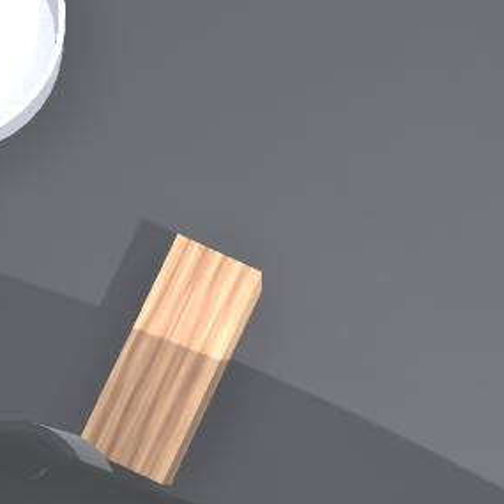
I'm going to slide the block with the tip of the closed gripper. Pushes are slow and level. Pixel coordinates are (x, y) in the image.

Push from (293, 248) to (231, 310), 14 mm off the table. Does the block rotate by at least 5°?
No
